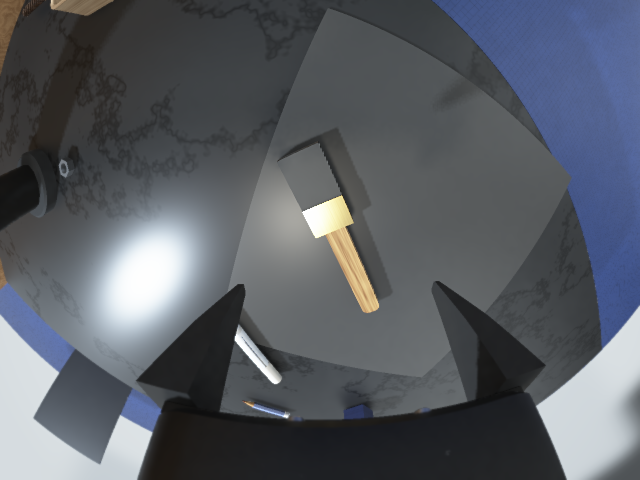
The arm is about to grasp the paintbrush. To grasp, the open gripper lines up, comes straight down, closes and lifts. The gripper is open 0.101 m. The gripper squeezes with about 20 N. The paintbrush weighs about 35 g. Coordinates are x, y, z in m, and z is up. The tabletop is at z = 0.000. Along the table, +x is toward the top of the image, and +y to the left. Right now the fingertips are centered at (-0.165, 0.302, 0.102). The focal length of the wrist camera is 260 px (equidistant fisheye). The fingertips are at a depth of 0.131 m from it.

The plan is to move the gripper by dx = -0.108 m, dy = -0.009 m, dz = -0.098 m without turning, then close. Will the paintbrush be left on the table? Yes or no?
Yes

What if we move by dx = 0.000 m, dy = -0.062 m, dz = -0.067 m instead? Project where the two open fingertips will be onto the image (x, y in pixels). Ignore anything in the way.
(350, 231) and (469, 231)

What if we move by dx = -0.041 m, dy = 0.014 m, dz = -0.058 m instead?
(253, 282) and (379, 281)

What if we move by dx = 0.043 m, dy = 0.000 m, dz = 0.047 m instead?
(186, 273) and (506, 268)

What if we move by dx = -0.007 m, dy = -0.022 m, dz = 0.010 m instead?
(285, 311) and (469, 303)
